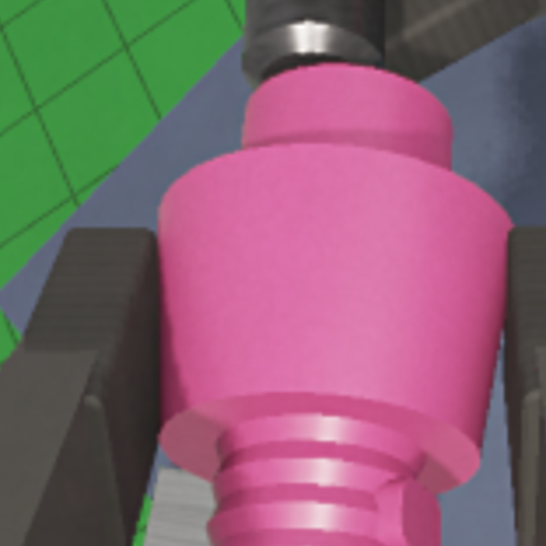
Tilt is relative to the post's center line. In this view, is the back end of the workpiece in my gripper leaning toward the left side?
Yes

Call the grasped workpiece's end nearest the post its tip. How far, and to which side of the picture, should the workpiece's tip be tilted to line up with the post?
3° to the left

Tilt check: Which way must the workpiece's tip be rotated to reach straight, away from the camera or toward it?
The tip must be rotated 3° away from the camera.

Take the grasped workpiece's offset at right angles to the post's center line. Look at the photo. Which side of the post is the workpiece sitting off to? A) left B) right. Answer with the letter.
B

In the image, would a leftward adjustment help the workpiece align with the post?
Yes

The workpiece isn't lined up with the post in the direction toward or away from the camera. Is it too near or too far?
Too far

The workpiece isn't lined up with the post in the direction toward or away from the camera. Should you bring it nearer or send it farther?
Nearer

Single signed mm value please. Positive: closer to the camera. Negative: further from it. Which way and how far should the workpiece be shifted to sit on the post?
3.3
